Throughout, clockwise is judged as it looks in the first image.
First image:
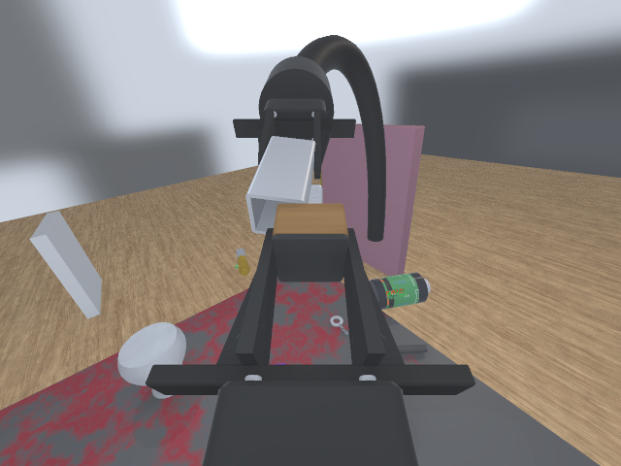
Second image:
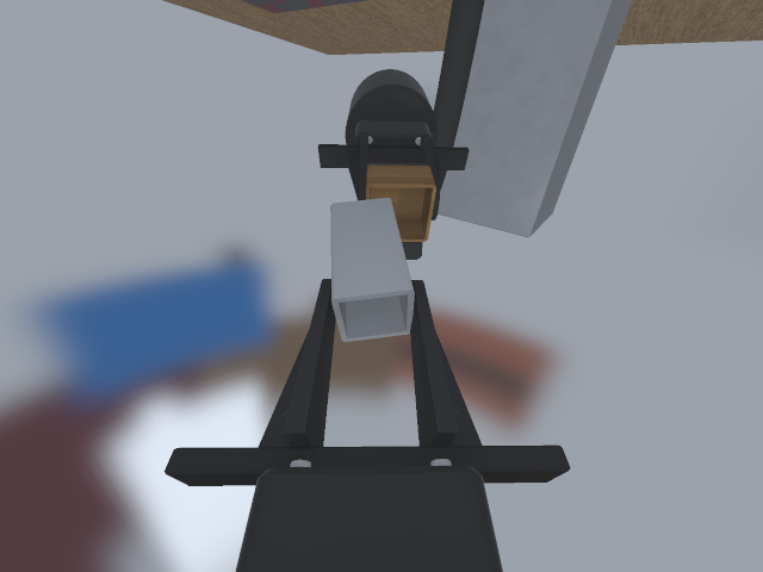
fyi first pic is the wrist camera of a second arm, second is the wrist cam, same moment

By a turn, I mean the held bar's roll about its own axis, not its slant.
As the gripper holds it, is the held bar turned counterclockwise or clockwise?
clockwise
